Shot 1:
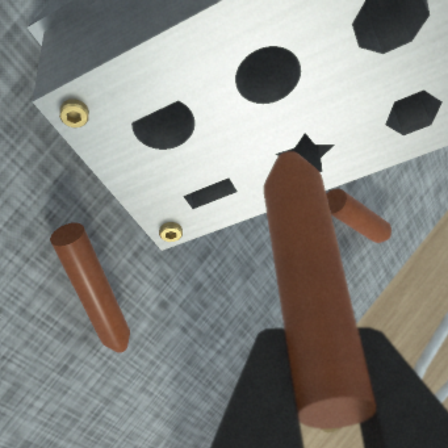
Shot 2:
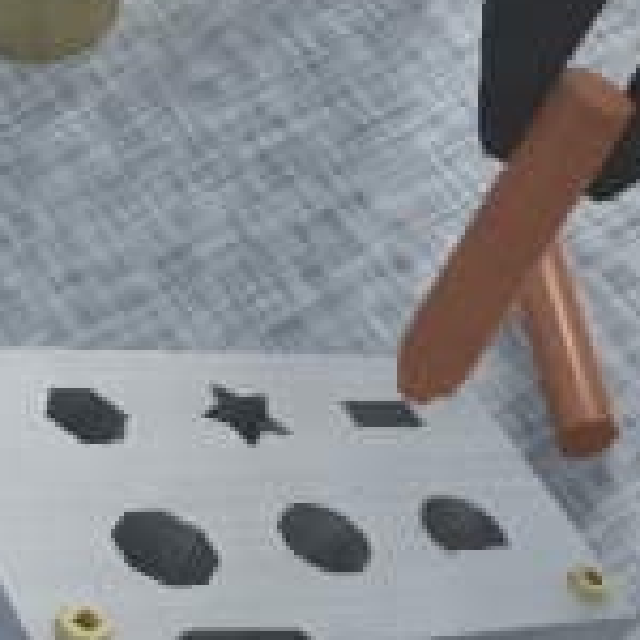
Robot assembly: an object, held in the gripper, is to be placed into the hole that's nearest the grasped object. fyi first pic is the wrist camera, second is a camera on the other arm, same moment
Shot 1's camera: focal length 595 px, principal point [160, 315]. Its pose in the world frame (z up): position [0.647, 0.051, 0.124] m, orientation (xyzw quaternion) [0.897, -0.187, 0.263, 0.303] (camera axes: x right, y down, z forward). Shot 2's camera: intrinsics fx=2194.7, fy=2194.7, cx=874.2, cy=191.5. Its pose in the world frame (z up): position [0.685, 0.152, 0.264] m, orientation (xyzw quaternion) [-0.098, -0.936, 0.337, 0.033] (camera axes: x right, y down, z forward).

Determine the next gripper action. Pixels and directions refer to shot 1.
It's lined up and straight, so guide it straight in.
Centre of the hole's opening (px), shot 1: [267, 76]
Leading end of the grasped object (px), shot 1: [288, 161]
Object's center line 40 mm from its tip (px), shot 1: [333, 397]
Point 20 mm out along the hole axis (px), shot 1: [282, 153]
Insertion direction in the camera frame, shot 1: [-0.01, -0.83, 0.55]
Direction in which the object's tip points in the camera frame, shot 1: [-0.01, -0.83, 0.55]
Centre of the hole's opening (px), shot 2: [325, 538]
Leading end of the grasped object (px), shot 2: [413, 392]
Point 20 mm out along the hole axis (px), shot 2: [404, 408]
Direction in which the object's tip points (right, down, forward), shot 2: [-0.53, 0.78, 0.34]
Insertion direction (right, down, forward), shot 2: [-0.53, 0.78, 0.33]
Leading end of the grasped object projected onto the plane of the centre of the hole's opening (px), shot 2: [321, 542]
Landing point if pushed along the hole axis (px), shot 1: [271, 72]
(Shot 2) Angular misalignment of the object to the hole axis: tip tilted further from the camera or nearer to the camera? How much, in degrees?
0°
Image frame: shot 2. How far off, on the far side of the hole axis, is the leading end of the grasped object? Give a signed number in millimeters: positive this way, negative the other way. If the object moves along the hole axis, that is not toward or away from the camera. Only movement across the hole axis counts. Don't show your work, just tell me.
-1
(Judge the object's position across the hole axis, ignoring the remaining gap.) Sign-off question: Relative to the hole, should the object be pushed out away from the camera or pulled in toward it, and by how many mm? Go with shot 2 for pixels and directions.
Out away from the camera, 1 mm
